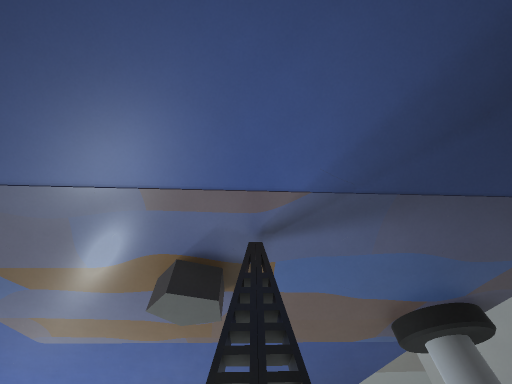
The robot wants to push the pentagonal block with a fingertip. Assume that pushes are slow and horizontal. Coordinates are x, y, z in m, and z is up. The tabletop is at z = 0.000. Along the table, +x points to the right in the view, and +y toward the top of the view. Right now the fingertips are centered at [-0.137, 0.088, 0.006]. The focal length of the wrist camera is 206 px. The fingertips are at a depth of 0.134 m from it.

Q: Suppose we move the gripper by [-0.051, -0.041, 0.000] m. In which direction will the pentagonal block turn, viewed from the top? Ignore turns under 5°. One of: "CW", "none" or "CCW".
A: CCW

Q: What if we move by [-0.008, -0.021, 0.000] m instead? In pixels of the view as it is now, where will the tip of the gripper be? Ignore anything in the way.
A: [243, 263]

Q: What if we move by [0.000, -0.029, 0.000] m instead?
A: [255, 269]

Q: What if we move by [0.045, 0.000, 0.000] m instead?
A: [324, 244]

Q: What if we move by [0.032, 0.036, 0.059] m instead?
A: [358, 328]
